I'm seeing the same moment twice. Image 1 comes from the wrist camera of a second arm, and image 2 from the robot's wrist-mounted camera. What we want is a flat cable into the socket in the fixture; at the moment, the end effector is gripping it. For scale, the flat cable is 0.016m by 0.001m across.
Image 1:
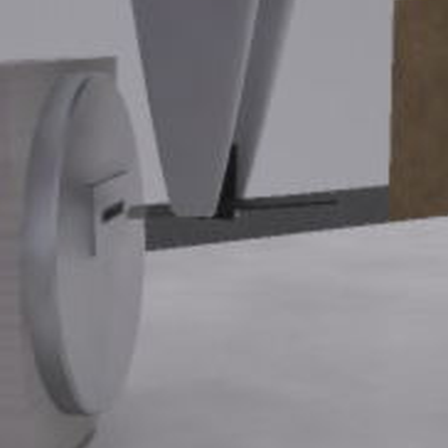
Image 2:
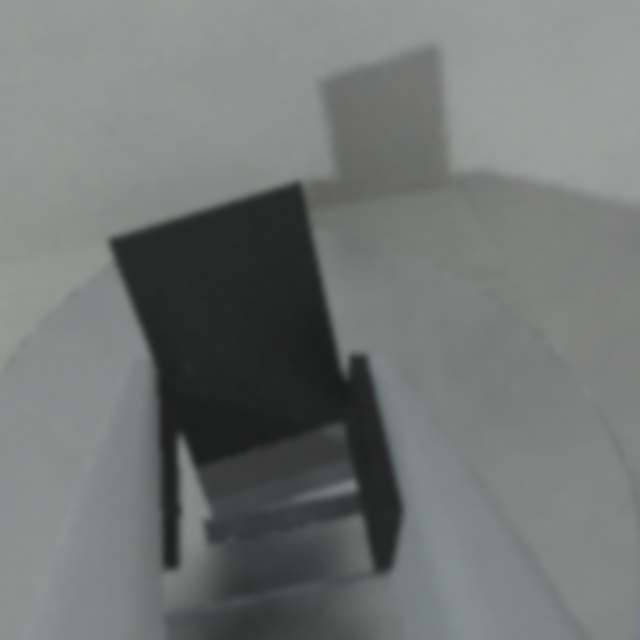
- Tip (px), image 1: [128, 212]
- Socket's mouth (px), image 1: [113, 212]
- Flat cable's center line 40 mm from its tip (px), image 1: [319, 198]
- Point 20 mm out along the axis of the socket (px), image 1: [207, 212]
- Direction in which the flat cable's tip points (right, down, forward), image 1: [-1.00, 0.07, 0.04]
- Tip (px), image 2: [288, 495]
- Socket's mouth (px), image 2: [289, 514]
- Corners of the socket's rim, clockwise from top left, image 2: [203, 520], [366, 488], [375, 509], [208, 542]
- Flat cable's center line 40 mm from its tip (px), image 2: [211, 233]
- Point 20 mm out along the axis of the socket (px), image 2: [293, 383]
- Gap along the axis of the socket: 3.2 mm
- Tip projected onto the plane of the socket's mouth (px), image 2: [288, 514]
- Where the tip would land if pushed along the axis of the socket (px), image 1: [113, 212]
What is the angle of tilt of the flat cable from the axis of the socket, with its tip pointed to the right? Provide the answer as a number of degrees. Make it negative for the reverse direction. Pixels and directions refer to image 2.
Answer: 10
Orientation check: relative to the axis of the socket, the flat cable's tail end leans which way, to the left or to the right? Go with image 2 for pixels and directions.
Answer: Left
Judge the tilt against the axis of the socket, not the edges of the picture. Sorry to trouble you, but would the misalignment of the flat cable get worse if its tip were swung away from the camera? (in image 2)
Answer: Yes
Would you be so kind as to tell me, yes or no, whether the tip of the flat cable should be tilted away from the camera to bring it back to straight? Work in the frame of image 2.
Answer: No
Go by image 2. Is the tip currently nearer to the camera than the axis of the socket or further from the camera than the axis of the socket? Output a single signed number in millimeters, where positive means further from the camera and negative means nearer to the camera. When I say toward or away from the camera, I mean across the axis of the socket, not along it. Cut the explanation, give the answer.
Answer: 0.0
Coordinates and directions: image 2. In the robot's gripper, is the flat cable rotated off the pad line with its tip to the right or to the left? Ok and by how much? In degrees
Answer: Right, 14 degrees
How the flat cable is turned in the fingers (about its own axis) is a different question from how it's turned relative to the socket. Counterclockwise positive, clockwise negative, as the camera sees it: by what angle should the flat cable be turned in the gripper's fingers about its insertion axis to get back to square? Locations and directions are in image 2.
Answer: -10°
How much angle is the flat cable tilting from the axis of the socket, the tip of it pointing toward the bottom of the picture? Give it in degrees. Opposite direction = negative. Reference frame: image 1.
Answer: 4
